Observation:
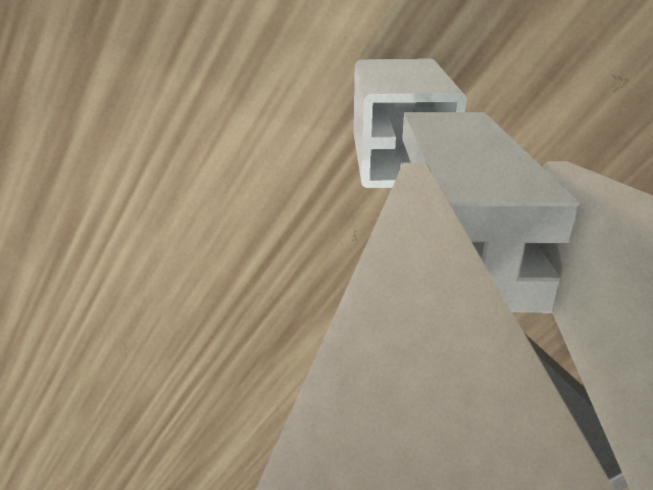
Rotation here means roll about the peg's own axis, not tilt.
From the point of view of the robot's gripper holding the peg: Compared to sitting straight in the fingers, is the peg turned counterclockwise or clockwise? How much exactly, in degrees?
0°
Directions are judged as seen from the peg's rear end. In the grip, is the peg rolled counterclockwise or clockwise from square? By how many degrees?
0°
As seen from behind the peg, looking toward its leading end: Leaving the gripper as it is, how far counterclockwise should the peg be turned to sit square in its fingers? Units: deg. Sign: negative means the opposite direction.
0
